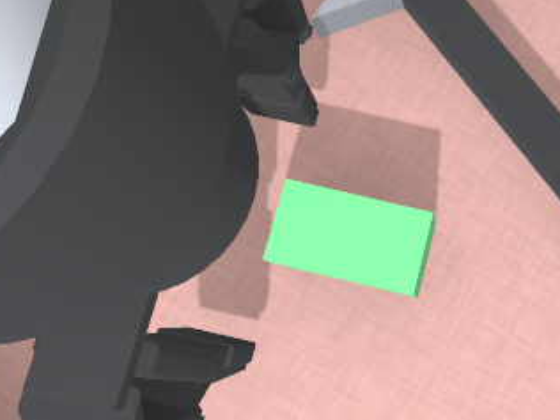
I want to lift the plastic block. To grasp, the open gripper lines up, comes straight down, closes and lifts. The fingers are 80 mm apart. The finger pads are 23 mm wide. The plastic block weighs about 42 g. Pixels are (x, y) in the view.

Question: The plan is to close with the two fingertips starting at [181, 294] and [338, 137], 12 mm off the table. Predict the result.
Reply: It slips out as the fingers close.
